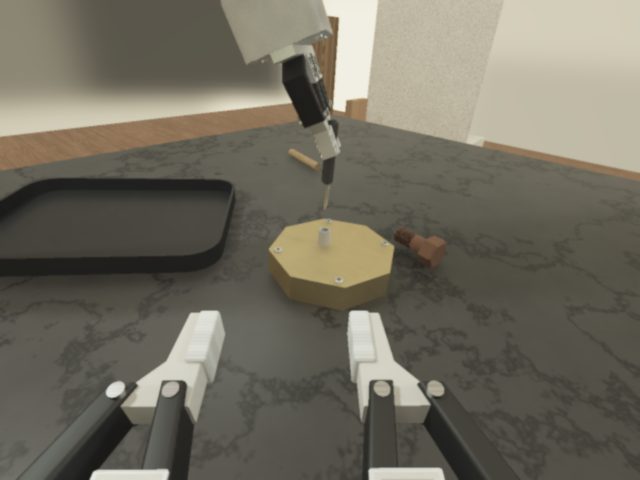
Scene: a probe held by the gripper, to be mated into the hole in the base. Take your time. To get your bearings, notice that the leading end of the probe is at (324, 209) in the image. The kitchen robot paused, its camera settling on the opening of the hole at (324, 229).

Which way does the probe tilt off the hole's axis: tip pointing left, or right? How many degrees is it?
Left, 1°
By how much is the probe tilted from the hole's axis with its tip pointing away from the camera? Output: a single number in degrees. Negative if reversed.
+3
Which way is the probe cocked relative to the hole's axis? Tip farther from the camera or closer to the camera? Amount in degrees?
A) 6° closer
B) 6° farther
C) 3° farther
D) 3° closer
C
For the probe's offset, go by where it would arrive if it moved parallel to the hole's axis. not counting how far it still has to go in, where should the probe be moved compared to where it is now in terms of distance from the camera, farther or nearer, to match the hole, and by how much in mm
farther, 5 mm
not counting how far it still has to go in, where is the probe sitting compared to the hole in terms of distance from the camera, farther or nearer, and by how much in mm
nearer, 5 mm
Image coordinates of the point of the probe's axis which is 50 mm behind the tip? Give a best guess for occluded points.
(329, 150)
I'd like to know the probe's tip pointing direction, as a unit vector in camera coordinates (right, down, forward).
[-0.07, 0.83, 0.55]
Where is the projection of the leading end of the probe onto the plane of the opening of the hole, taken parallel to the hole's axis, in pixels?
(323, 232)
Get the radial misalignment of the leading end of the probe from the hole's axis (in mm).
6 mm
